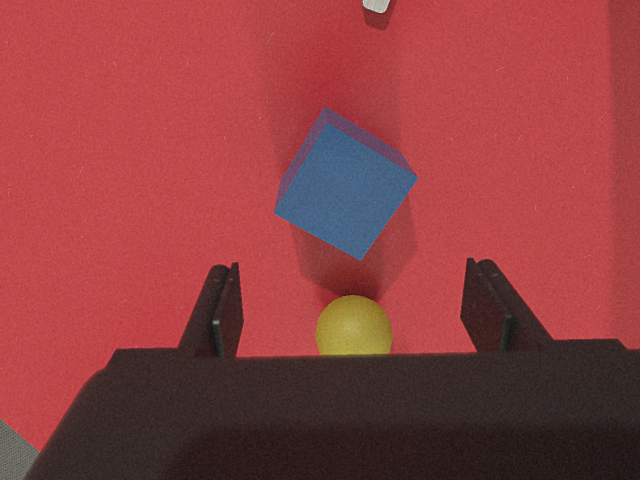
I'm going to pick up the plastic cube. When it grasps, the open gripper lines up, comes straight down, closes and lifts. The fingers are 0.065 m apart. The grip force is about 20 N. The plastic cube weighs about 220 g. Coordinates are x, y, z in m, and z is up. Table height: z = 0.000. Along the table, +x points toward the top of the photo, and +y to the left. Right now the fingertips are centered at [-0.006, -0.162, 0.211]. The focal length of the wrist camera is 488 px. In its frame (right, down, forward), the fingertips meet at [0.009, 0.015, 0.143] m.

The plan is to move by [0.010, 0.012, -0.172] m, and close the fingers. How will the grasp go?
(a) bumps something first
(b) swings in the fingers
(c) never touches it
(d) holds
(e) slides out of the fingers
a
